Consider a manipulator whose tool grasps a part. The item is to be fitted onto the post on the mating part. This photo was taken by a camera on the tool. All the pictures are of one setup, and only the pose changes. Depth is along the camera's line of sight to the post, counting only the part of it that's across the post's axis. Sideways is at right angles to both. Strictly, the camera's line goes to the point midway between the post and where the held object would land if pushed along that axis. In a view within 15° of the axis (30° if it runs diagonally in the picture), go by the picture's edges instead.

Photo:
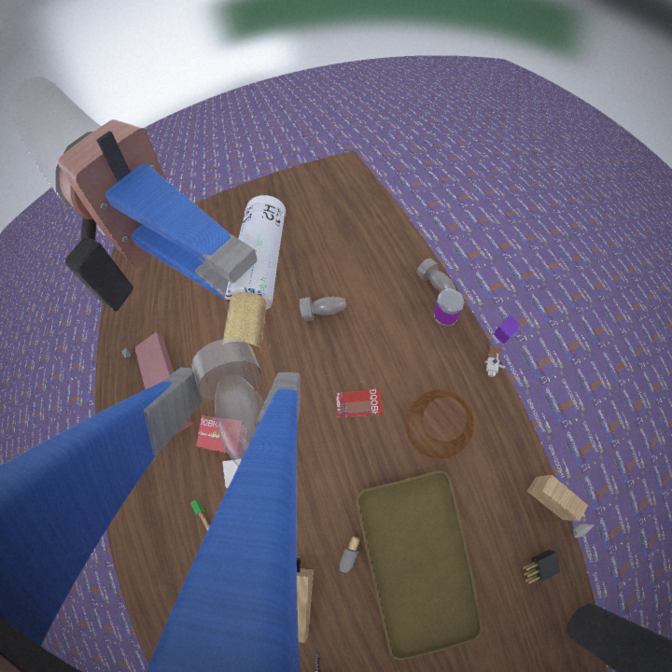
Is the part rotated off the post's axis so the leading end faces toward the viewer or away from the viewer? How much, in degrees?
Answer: 20° away

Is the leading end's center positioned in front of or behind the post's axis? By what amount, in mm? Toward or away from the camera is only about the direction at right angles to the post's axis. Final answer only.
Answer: 2.1 mm in front

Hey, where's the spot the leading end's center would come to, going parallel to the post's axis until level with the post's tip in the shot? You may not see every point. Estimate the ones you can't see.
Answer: [224, 345]

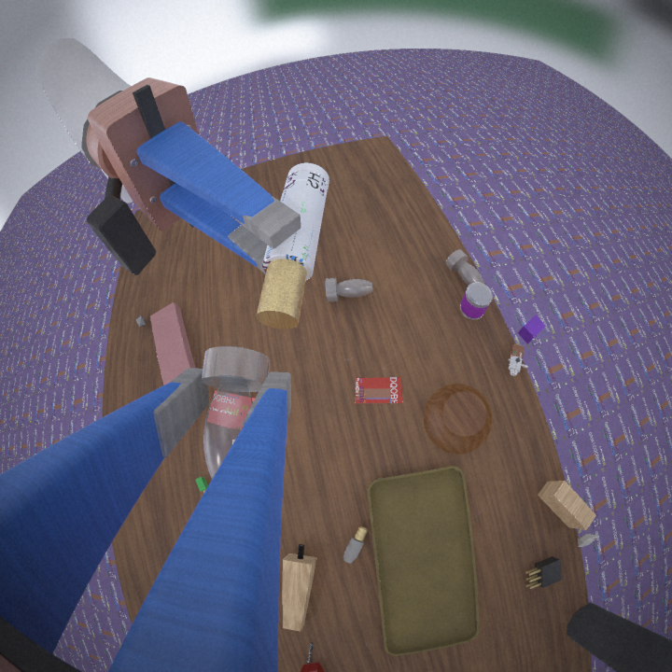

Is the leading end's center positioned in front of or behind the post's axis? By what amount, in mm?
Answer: 8.6 mm behind

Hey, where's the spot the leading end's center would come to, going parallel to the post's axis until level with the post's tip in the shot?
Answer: [245, 321]

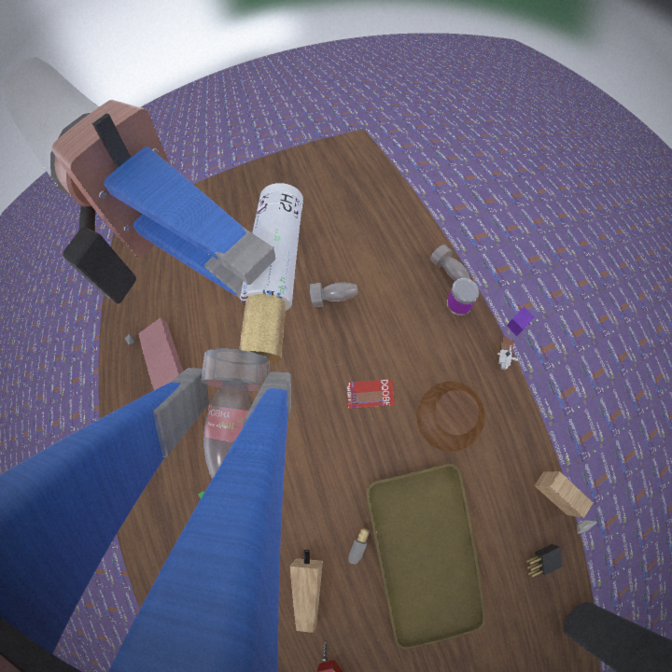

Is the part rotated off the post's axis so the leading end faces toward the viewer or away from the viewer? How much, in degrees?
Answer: 2° toward

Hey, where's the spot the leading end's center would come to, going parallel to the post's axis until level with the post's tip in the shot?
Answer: [237, 356]

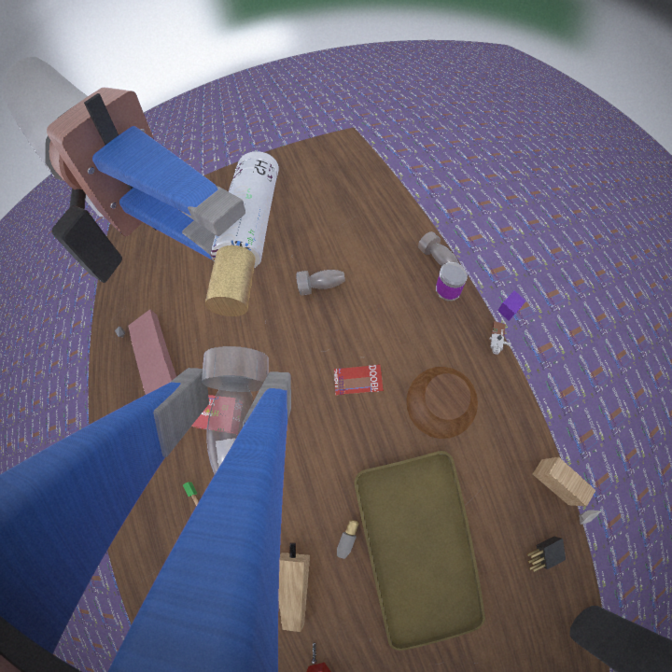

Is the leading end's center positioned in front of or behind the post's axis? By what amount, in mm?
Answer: 9.9 mm behind

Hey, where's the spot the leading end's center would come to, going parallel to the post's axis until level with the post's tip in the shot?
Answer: [241, 319]
